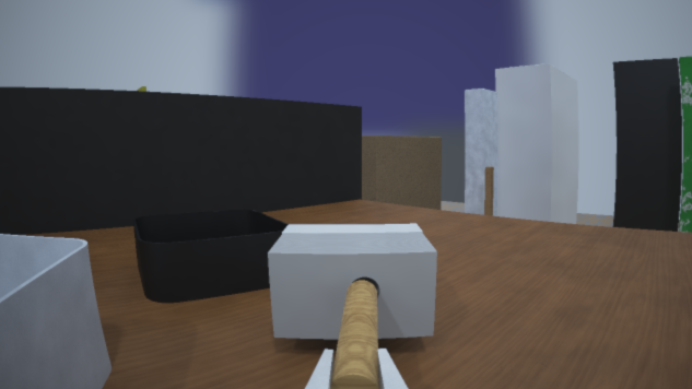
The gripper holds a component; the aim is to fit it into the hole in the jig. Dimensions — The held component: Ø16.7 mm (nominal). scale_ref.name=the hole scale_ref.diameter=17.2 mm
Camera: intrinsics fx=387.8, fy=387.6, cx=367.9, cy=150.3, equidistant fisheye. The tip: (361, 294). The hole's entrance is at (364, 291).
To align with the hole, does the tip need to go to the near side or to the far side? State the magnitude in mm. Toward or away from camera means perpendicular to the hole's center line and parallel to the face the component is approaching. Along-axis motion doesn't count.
0 mm

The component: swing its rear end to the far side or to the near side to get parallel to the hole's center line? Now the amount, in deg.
near side, 1.3°

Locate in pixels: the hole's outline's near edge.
(363, 277)

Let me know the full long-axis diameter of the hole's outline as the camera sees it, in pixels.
31 px

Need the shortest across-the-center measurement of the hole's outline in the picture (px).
28 px

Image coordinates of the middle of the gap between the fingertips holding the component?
(355, 356)

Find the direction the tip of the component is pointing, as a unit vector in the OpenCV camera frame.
[0.01, -0.04, 1.00]

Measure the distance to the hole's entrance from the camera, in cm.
22.1 cm

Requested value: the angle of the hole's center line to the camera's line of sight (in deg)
21.7°

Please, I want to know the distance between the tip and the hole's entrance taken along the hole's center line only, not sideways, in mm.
5 mm

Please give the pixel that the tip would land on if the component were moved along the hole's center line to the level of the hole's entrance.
(361, 290)

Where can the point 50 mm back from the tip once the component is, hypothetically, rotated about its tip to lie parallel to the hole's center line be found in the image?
(364, 336)

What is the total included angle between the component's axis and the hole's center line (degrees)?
3.5°
